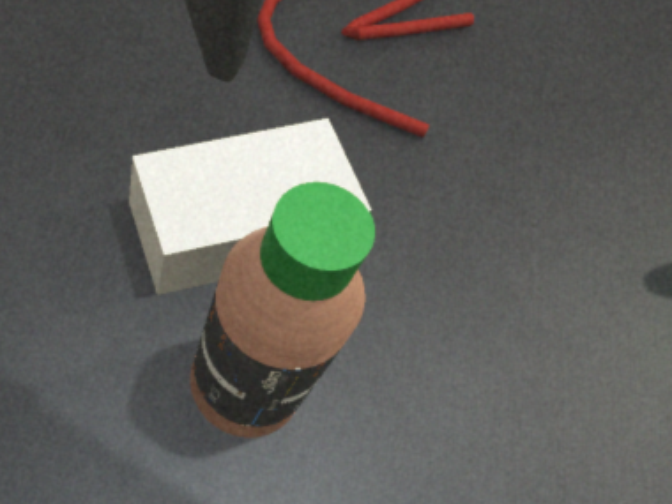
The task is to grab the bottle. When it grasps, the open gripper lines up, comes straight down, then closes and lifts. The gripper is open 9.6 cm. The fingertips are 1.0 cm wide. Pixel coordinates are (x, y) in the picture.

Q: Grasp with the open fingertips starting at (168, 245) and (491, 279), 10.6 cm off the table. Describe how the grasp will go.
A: It's held firmly, and lifts cleanly.
